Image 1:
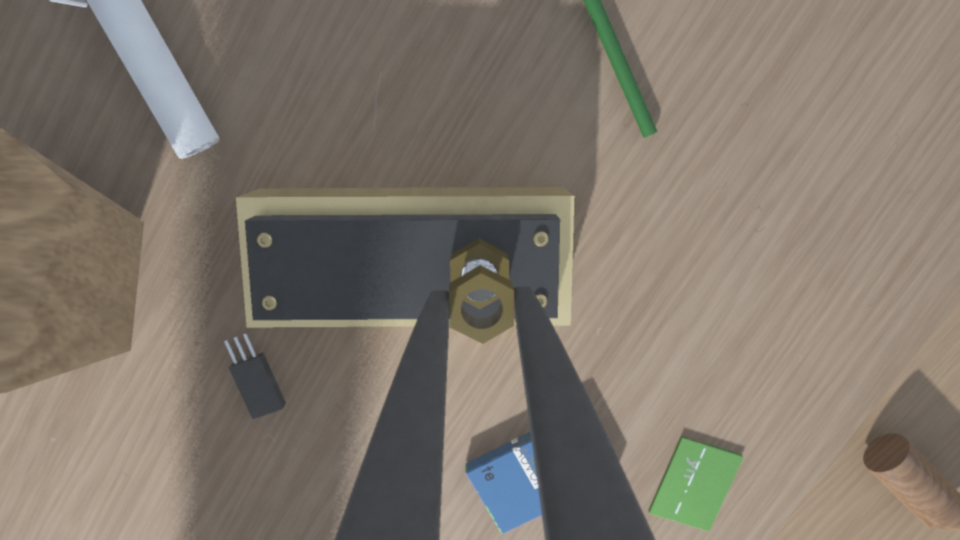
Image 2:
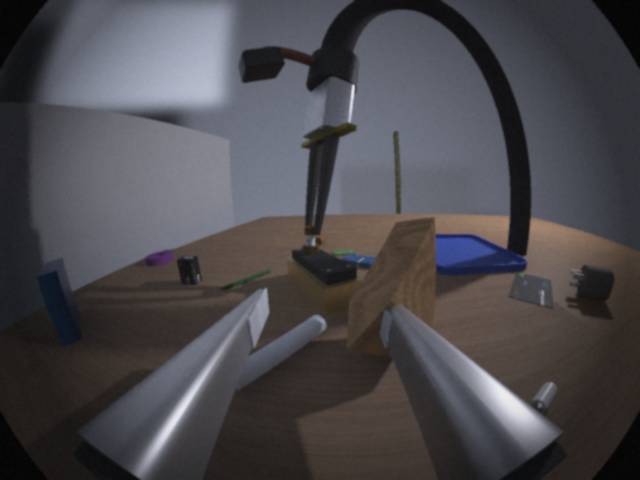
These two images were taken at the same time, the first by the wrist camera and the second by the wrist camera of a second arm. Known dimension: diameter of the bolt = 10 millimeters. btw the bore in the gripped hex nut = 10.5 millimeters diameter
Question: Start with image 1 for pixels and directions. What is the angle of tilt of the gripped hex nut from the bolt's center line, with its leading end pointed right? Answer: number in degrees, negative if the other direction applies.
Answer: -1
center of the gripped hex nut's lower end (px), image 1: (481, 298)
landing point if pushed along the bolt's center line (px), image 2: (312, 236)
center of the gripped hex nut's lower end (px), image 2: (312, 234)
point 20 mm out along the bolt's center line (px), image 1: (481, 305)
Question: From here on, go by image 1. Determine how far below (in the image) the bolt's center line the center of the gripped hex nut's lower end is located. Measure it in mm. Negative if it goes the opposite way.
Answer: +3.1
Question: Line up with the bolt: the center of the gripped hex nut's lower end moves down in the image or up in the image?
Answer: up
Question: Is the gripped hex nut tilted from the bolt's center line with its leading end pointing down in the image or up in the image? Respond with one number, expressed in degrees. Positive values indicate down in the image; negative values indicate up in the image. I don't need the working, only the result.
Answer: -2
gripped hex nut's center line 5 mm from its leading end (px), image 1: (481, 304)
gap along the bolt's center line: 2.8 mm
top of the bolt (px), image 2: (310, 237)
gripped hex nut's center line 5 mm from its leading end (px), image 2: (312, 229)
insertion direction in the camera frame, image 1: [-0.01, -0.22, 0.97]
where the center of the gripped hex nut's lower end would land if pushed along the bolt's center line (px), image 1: (480, 296)
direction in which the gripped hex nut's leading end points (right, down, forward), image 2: [0.02, 0.98, 0.20]
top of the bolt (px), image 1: (480, 284)
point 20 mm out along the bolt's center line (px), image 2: (309, 218)
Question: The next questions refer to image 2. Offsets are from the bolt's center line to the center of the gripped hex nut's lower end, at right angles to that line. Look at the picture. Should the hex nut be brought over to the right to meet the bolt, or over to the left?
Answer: left
